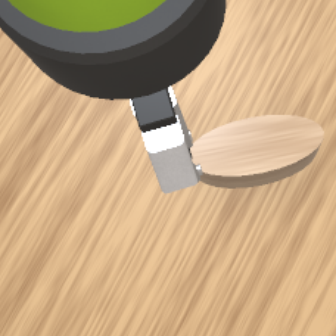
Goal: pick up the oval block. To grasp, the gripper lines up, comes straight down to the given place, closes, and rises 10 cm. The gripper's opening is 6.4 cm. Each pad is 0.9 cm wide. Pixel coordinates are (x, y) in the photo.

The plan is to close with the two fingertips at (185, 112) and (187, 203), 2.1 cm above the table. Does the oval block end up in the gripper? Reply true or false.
false
